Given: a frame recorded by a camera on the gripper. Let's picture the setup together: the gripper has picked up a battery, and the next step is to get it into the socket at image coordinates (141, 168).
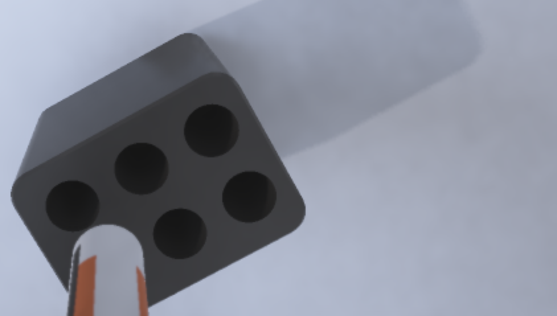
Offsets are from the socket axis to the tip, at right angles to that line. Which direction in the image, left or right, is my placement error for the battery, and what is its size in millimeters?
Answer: Left, 9.0 mm
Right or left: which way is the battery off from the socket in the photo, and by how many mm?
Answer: Left, 9.0 mm
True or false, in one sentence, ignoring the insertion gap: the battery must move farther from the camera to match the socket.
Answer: True, it must move farther from the camera.
